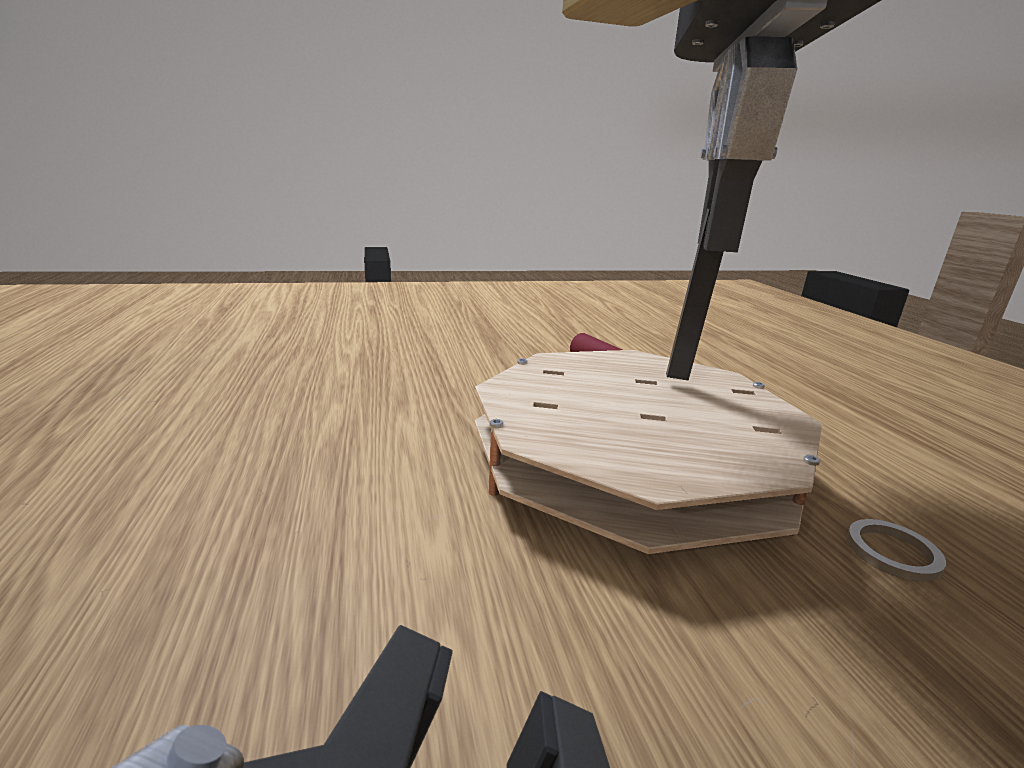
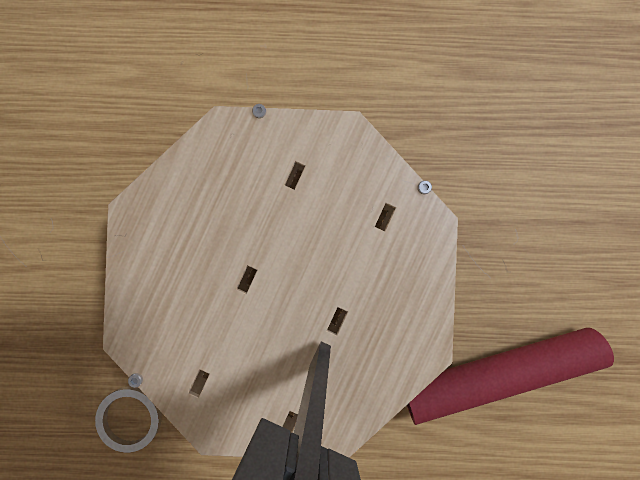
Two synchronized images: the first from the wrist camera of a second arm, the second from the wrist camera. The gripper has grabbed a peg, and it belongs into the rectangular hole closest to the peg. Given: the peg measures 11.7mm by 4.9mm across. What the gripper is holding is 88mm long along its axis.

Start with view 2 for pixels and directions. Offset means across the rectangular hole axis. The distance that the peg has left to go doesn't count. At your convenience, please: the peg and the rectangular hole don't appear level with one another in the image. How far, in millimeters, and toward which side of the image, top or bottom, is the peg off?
Toward the bottom, 13.7 mm

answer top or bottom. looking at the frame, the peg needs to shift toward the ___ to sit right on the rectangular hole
top

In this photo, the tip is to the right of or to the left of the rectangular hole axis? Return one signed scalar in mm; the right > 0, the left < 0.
-7.6

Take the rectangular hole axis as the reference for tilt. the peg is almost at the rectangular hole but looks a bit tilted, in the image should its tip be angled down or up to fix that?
its tip should be angled down.

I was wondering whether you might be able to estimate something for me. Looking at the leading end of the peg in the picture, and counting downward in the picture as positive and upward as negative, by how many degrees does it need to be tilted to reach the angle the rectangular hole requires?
+2°

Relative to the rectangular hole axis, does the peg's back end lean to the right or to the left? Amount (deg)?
4° left
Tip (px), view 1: (677, 377)
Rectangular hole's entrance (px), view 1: (646, 382)
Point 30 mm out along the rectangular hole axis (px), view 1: (654, 330)
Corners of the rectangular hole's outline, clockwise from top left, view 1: (635, 379), (657, 381), (657, 384), (635, 382)
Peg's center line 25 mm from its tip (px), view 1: (688, 334)
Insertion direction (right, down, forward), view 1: [-0.05, 0.92, 0.39]
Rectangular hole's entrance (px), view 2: (337, 321)
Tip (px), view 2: (320, 355)
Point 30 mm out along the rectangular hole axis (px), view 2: (340, 339)
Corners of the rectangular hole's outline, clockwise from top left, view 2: (337, 307), (347, 311), (336, 335), (326, 330)
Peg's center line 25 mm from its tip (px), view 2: (316, 379)
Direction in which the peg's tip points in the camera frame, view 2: [0.06, -0.04, 1.00]
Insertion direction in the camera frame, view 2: [0.00, 0.00, 1.00]
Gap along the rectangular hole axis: 5.1 mm
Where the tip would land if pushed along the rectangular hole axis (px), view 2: (320, 351)
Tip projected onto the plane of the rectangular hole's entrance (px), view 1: (675, 385)

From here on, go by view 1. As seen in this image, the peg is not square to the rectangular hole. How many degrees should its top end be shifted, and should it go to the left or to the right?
4 degrees, to the left

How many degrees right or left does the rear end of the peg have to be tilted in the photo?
4° left.
